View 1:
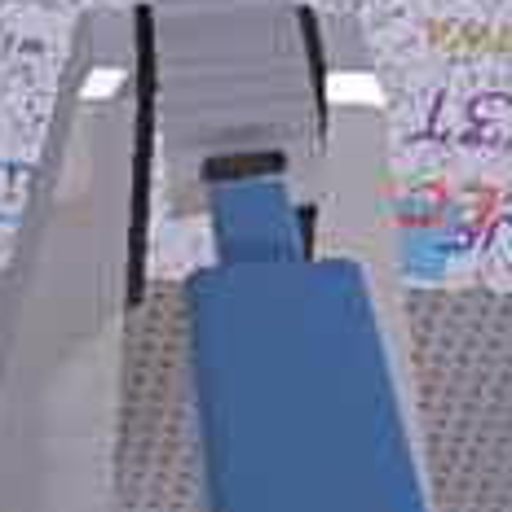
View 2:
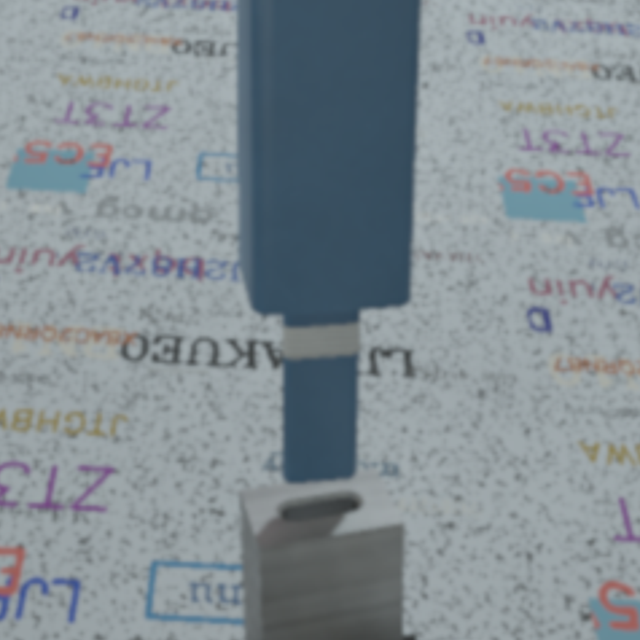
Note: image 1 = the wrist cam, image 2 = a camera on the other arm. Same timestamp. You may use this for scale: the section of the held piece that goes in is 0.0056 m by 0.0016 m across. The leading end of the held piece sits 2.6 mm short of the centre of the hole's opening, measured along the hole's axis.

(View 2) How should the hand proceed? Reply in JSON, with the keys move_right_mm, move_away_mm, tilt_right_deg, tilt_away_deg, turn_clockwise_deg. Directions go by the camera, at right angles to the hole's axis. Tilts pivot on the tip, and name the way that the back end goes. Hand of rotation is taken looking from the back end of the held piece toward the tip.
{"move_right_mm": 0.0, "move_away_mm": 0.0, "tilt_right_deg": -1, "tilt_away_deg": -2, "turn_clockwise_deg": -5}

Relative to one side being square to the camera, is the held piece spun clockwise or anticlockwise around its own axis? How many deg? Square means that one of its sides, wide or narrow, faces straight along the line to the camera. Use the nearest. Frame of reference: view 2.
11° anticlockwise
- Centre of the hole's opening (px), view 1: (244, 168)
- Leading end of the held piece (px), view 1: (247, 188)
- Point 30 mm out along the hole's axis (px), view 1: (285, 469)
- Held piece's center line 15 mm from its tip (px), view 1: (272, 322)
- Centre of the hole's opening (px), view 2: (320, 506)
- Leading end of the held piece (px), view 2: (319, 475)
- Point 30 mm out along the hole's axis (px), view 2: (315, 125)
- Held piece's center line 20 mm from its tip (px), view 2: (322, 223)
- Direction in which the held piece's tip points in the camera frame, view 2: [0.00, 0.96, 0.28]
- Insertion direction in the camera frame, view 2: [0.02, 0.95, 0.31]
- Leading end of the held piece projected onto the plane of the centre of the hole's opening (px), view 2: (319, 505)
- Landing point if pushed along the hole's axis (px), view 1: (244, 167)

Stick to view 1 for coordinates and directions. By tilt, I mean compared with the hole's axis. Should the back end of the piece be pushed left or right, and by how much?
Left, 2°

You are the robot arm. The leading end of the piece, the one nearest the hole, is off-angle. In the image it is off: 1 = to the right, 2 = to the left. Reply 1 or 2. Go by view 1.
2
